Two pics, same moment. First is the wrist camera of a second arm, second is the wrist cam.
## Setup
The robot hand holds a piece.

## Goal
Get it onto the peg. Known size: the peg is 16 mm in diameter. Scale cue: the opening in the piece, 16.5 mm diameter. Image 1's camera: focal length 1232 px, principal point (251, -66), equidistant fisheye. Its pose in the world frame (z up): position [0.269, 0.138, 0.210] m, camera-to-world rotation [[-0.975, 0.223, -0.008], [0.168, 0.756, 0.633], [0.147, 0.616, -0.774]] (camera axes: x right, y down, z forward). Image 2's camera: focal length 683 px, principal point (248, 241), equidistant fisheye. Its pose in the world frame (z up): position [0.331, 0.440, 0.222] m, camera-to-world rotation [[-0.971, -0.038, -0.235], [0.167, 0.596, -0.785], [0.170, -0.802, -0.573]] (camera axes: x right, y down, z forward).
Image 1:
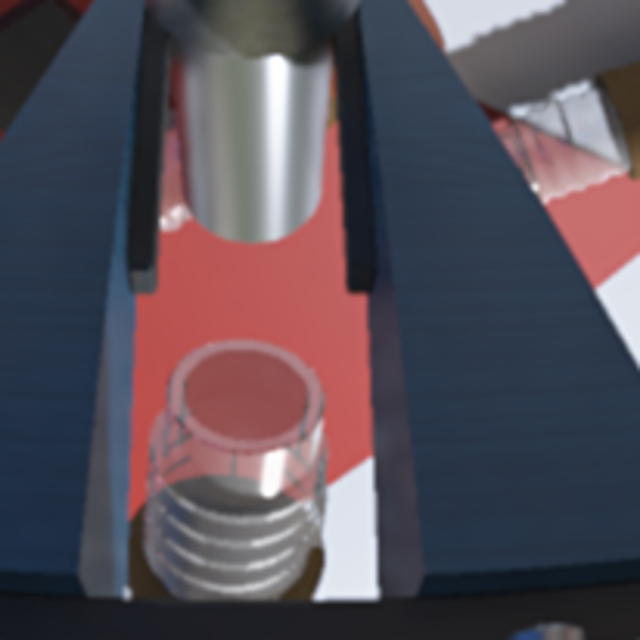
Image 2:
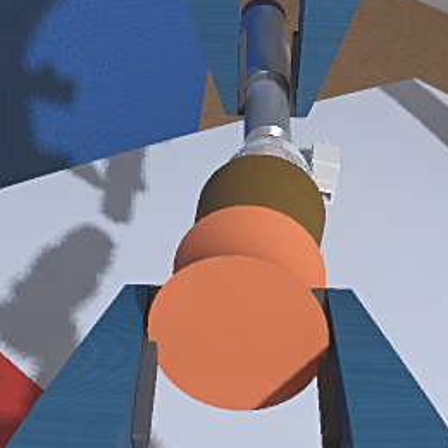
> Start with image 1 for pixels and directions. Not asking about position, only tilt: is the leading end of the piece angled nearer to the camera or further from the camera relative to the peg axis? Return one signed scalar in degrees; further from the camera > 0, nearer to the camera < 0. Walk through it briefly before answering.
Leading end at (246, 393)
30 mm back along its center line: (228, 528)
If it were straight, that would be at (247, 474)
The difference has a component of 58.0 px nearer to the camera
At about 6.21 px/mm, that's 58.0 / 6.21 = 9.3 mm
Its rear end leans asin(9.3 / 30) = 18° that way, so its leading end points further from the camera
=> 18
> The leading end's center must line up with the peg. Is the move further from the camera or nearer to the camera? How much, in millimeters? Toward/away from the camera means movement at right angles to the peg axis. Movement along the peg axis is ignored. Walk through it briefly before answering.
Image 1: leading end at (246, 393), peg at (251, 193)
Image 2: leading end at (269, 171), peg at (268, 149)
Let g be the gap along the axis, d the offset away from image 1's camera, and s the offset to the right in image 1
s ≈ -0.7 mm
In image 1 it looks 26.2 mm out along the axis: 0.56 g - 0.83 d = 26.2
In image 2 it looks 6.3 mm out along the axis: 0.55 g + 0.83 d + 0.06 s = 6.3
Solving: g = 29.3 mm, d = -11.8 mm
=> further, 11.8 mm
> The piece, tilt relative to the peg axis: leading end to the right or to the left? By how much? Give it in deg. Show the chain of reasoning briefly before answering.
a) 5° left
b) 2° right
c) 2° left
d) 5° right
Leading end at (246, 393)
30 mm back along its center line: (228, 528)
If it were straight, that would be at (247, 474)
The difference has a component of 18.9 px to the left
At about 6.79 px/mm, that's 18.9 / 6.79 = 2.8 mm
Its rear end leans asin(2.8 / 30) = 5° that way, so its leading end points to the right
=> d
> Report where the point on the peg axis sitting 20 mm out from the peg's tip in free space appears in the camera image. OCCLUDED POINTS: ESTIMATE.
(251, 279)
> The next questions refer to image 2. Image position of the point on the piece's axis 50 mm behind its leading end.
(256, 240)
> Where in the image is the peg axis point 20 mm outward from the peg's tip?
(269, 186)
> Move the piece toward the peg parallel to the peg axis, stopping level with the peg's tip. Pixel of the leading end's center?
(267, 118)
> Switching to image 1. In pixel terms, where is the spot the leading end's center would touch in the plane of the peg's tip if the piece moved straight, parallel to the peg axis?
(245, 283)
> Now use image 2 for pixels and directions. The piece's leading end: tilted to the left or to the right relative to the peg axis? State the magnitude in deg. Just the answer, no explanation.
right, 4°
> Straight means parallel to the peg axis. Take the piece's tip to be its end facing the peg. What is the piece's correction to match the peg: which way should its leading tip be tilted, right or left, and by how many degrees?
Left, 4 degrees
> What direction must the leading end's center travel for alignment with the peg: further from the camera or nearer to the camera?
further
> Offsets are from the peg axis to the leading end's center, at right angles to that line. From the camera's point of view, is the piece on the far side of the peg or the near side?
The near side
